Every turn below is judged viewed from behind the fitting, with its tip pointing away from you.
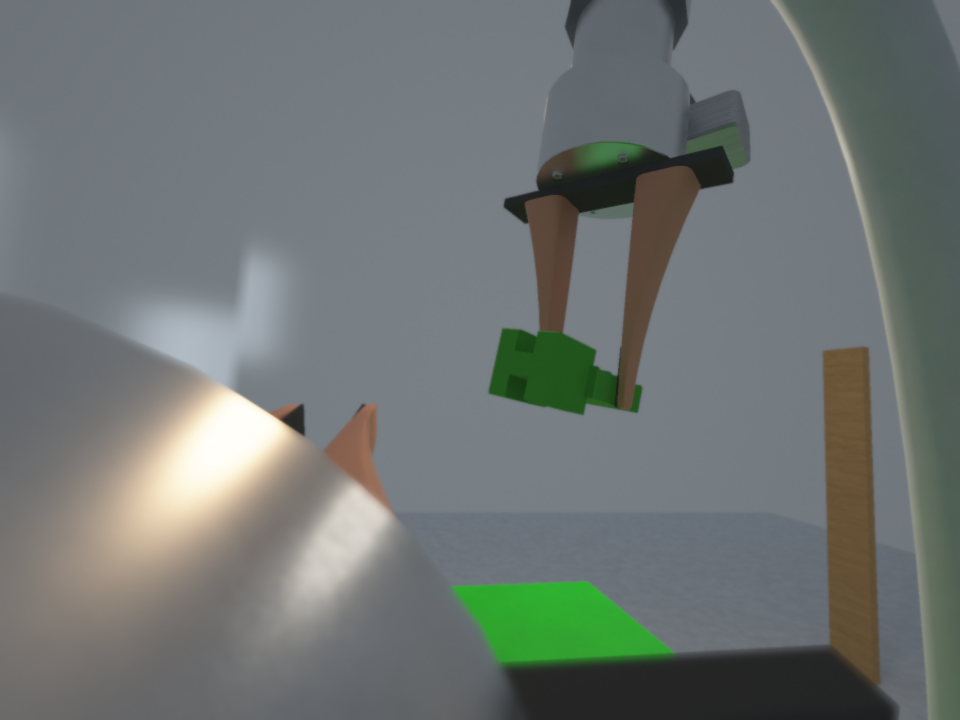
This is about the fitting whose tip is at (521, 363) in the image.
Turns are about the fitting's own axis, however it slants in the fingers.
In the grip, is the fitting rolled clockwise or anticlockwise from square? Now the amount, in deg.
Anticlockwise, 6°
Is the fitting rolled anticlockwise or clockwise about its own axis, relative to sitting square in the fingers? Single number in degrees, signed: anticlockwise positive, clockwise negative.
6
